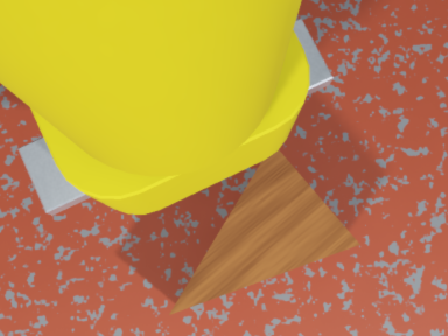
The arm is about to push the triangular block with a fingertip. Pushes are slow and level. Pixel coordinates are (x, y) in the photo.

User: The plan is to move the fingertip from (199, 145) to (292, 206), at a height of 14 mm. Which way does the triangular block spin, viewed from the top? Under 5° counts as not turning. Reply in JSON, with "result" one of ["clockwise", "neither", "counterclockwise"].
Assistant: {"result": "clockwise"}
